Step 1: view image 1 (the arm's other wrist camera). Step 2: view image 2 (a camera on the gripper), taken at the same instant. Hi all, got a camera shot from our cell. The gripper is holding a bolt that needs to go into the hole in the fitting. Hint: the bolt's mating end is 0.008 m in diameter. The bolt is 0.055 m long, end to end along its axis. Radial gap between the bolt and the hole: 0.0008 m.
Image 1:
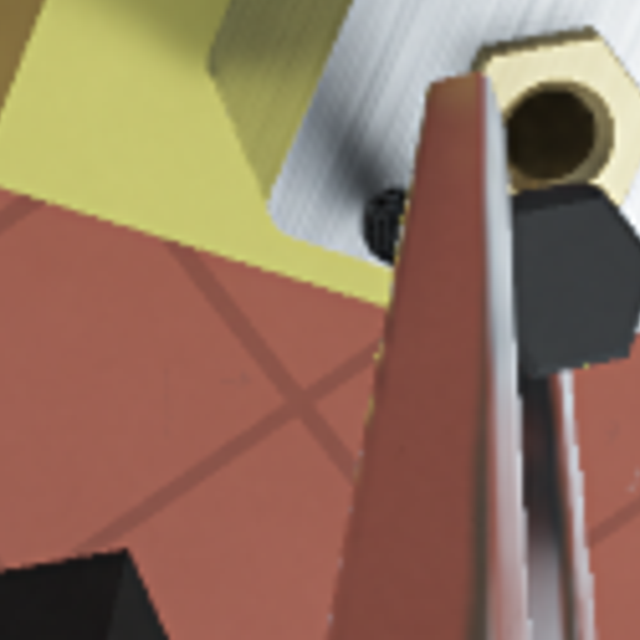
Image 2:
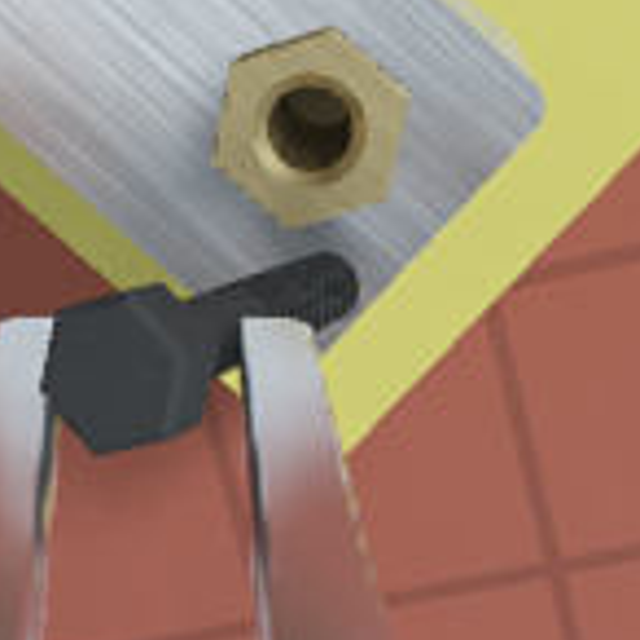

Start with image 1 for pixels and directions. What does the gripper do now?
Swing the bolt's rear end 17.4° toward the bottom of the picture, pivoting on its tip. Shift the bolt 15.7 mm to the right and 6.9 mm toward the top of the picture. Then push it straight in.
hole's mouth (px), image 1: (554, 140)
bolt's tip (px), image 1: (400, 226)
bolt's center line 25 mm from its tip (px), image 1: (465, 247)
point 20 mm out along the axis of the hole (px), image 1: (619, 214)
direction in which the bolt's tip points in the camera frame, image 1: [-0.27, -0.01, 0.96]
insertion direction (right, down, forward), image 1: [-0.27, -0.31, 0.91]
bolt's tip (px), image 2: (326, 286)
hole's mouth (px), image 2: (309, 130)
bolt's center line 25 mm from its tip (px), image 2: (242, 321)
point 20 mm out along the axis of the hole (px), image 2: (297, 164)
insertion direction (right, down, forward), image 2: [0.14, -0.22, 0.97]
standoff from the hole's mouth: 1.2 mm
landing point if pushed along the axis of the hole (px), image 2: (327, 284)
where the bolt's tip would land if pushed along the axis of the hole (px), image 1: (398, 221)

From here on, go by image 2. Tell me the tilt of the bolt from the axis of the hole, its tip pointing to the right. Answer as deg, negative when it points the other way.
16.4

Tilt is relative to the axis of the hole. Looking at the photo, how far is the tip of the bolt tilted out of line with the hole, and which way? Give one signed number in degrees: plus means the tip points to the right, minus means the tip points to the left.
16.4°

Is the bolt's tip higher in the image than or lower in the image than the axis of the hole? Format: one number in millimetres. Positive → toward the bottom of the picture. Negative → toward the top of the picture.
17.0
